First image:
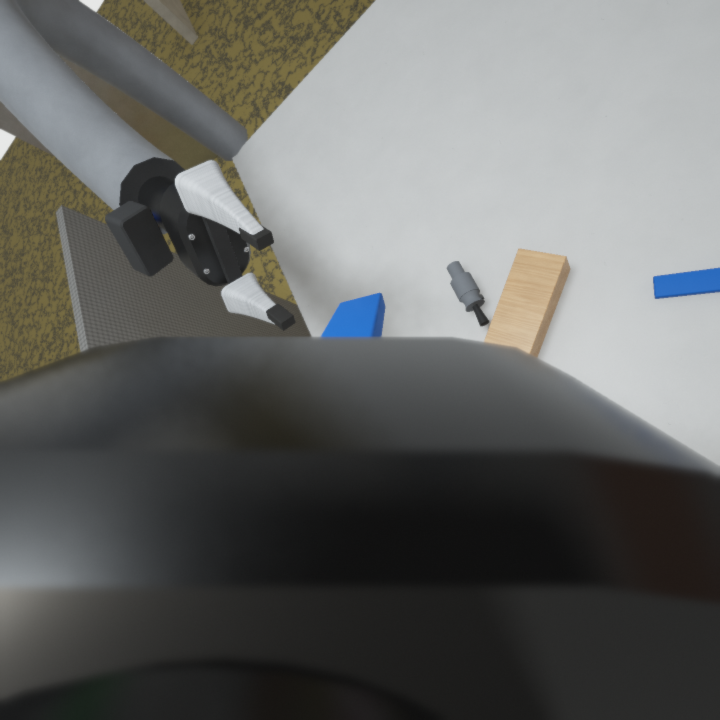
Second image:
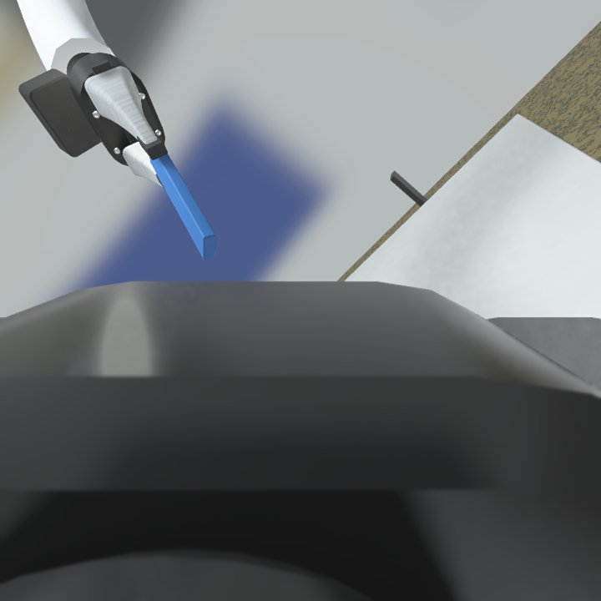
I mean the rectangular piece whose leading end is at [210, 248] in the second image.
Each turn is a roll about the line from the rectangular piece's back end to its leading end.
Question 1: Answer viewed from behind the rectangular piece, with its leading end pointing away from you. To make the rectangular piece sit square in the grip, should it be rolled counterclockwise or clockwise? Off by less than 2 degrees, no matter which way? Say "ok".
Clockwise
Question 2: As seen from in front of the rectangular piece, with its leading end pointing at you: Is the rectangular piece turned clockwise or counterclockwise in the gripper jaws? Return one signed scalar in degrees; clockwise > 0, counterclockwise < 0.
+16
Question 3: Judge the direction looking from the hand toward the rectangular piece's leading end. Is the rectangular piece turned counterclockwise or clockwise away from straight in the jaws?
Counterclockwise
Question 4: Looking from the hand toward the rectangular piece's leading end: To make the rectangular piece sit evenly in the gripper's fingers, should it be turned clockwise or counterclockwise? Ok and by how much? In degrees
16 degrees clockwise
